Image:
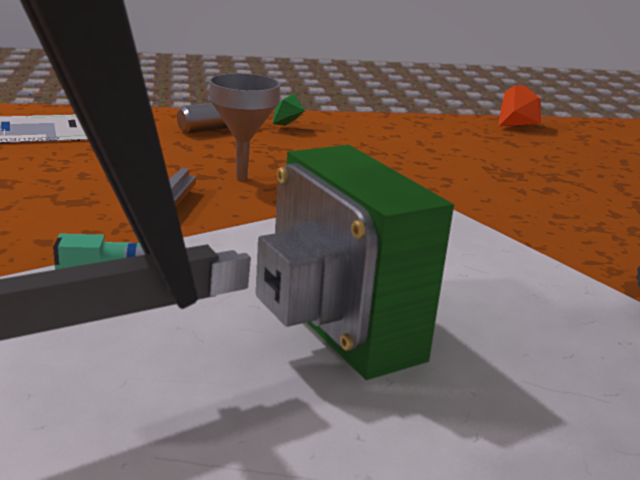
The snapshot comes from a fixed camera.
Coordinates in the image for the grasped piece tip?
(241, 264)

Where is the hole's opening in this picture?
(272, 281)

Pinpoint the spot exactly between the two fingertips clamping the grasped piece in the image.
(177, 290)

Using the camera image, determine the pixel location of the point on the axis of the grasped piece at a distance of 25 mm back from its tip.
(170, 277)

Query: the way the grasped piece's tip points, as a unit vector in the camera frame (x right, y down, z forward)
[0.83, -0.15, 0.53]

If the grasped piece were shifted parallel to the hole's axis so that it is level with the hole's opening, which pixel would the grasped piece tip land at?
(273, 258)

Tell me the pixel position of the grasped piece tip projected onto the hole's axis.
(240, 287)

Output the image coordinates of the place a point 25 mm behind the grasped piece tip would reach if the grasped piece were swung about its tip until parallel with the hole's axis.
(169, 278)

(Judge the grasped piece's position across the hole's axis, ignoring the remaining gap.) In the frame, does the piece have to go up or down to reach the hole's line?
It has to go down in the frame.

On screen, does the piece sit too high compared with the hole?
Yes

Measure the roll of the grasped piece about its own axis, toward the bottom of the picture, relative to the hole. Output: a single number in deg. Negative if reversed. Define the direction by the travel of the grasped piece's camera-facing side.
3

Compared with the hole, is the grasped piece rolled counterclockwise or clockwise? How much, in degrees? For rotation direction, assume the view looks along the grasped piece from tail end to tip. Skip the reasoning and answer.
3 degrees clockwise

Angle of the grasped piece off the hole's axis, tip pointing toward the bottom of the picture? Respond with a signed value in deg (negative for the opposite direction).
0

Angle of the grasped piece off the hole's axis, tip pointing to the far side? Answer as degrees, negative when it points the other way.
3

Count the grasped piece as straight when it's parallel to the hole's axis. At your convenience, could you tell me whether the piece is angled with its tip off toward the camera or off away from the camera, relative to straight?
Away

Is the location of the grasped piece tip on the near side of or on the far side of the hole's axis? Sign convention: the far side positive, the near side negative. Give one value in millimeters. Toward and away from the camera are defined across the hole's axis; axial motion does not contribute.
-4.5

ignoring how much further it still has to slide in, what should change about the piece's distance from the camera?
make it farther
